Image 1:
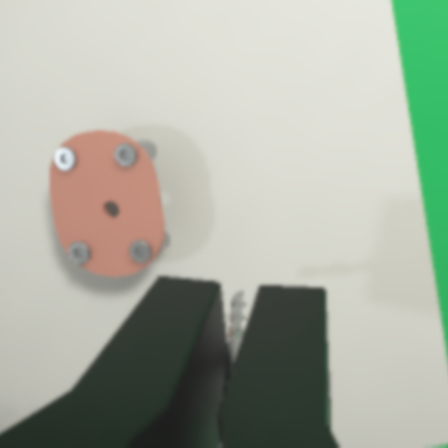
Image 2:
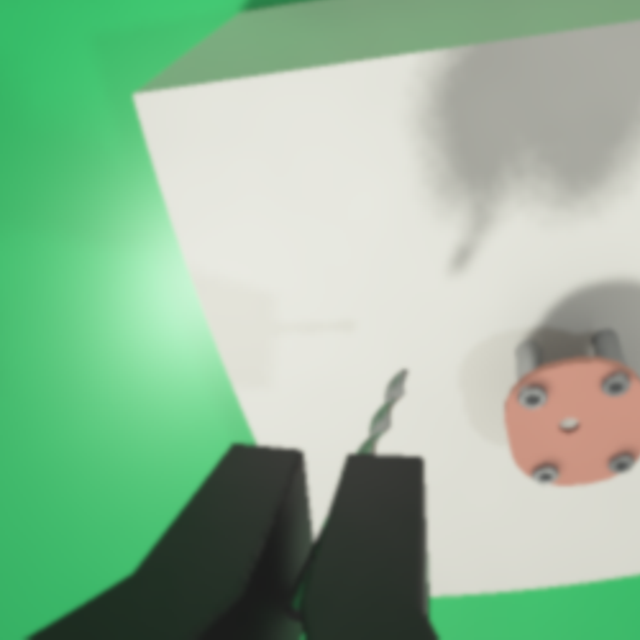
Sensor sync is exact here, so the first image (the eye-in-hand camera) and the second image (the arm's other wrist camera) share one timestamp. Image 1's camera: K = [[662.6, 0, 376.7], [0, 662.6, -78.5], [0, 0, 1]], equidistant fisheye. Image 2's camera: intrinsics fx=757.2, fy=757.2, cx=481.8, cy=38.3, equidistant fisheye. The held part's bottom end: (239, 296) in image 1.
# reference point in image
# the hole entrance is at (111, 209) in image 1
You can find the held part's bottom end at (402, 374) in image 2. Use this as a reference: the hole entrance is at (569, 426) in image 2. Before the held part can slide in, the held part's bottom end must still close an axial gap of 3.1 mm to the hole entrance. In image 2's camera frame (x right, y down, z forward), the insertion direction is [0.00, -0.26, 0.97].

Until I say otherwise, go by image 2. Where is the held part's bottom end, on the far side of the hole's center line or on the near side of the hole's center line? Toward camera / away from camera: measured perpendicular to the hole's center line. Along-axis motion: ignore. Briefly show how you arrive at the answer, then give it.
Image 2: leading end at (402, 374), hole at (569, 426)
Image 1: leading end at (239, 296), hole at (111, 209)
Let g be the gap along the axis, d the offset away from image 2's camera, and s the offset to the right in image 2
s ≈ -27.6 mm
In image 2 it looks -11.5 mm out along the axis: 0.7 g + 0.7 d + 0.1 s = -11.5
In image 1 it looks 25.6 mm across the axis (down is positive): -0.91 d - 0.42 s = 25.6
Solving: g = 2.9 mm, d = -15.4 mm
So: near side
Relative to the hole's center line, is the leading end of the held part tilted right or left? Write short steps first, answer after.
Leading end at (402, 374)
30 mm back along its center line: (342, 509)
If it were straight, that would be at (383, 515)
The difference has a component of 41.5 px left
At about 7.63 px/mm, that's 41.5 / 7.63 = 5.4 mm
Its back end leans asin(5.4 / 30) = 10° that way, so its leading end points right
So: right
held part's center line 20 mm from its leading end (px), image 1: (237, 331)
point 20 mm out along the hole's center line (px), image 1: (69, 225)
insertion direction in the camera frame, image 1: [0.00, 0.26, 0.97]
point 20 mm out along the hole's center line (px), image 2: (580, 510)
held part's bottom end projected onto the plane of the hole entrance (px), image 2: (404, 362)
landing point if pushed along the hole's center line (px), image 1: (242, 292)
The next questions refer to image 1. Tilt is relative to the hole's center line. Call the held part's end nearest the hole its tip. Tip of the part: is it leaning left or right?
Left.
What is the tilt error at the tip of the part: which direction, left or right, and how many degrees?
Left, 10°
